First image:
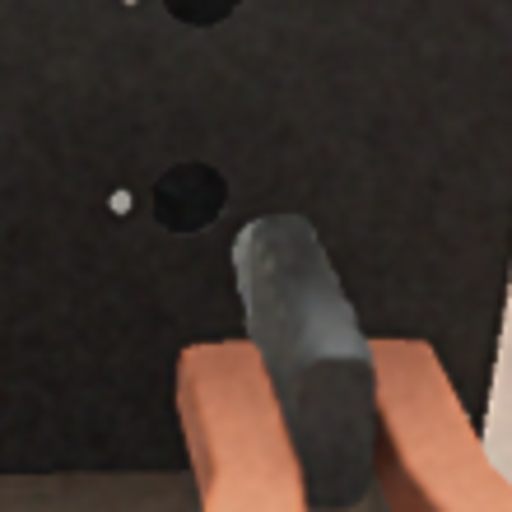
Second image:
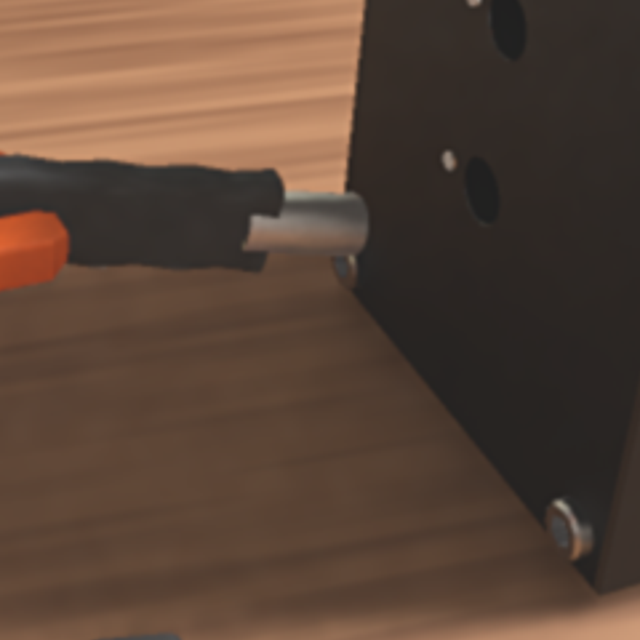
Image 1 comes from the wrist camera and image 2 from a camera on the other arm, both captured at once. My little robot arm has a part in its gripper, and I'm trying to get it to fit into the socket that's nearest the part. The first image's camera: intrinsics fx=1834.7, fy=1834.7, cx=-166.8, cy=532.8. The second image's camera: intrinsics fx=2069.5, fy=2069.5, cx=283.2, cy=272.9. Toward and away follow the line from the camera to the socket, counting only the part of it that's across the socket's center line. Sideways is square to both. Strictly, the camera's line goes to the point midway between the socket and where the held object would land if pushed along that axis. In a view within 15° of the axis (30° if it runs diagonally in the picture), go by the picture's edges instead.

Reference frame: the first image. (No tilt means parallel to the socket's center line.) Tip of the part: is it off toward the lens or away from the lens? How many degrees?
Away from the lens, 13°
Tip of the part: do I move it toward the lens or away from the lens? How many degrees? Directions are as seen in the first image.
Toward the lens, 13°
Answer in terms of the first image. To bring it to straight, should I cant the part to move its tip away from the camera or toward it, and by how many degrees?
Tip toward the camera, 13°
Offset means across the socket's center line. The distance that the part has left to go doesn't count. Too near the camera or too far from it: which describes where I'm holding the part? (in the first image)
Too near the camera.
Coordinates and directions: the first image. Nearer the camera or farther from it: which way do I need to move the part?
Farther from it.
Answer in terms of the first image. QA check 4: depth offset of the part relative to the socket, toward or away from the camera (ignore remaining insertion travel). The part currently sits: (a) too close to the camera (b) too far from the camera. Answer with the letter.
a
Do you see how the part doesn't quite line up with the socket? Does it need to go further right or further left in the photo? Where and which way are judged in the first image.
It needs to go further left.
